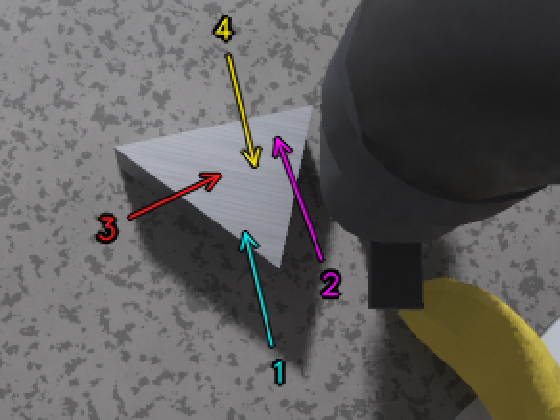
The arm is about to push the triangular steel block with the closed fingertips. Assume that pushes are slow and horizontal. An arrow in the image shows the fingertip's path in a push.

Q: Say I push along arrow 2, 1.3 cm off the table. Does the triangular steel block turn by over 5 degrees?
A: Yes

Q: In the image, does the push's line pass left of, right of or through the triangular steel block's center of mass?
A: Right of it

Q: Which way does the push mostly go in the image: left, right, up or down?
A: up
